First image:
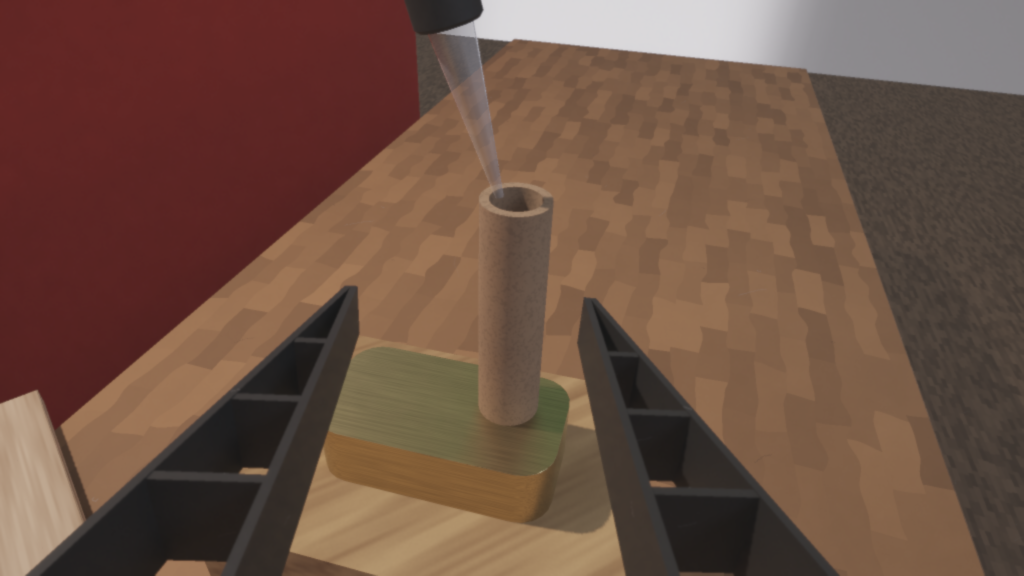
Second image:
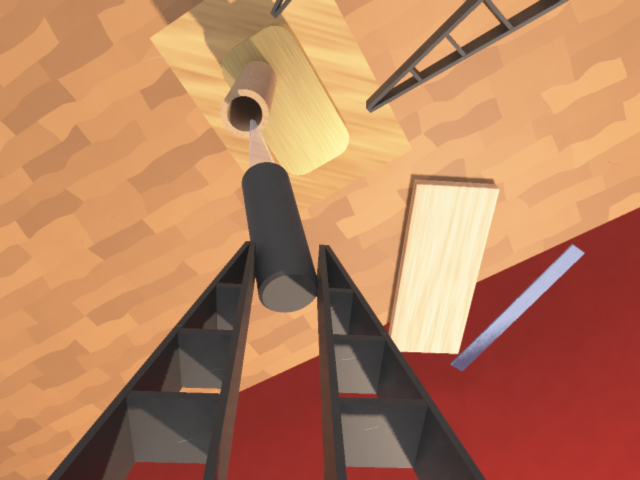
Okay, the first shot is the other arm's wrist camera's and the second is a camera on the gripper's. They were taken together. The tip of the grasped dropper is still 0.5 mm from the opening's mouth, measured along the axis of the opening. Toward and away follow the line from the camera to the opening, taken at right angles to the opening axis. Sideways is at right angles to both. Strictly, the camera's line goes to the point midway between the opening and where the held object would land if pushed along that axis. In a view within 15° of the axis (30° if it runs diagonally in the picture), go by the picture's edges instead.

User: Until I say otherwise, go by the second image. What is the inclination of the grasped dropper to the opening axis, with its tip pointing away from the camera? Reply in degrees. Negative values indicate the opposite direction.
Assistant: -8
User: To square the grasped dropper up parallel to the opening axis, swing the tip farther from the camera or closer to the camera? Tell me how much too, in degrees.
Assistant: Farther, 8°
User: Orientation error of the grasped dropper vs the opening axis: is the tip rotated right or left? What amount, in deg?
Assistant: Left, 14°
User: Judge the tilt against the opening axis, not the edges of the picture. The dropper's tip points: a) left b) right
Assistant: a
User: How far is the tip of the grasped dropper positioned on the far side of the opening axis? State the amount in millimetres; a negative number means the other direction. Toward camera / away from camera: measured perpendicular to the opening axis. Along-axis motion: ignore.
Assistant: +1.8
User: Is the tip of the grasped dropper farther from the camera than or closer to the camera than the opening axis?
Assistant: Farther
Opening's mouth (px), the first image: (516, 198)
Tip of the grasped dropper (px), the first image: (499, 196)
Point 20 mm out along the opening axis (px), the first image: (519, 127)
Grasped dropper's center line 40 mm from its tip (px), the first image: (455, 45)
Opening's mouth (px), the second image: (244, 114)
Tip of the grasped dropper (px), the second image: (252, 122)
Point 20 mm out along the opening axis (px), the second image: (239, 126)
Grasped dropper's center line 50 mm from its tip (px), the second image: (267, 189)
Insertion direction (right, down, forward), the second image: [-0.03, -0.46, 0.89]
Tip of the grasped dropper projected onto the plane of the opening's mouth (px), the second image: (252, 121)
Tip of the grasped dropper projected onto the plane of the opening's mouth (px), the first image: (499, 198)
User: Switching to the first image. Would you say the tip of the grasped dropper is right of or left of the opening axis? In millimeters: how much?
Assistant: Left, 4.5 mm
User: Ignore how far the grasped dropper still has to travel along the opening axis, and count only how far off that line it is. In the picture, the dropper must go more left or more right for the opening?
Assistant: More right
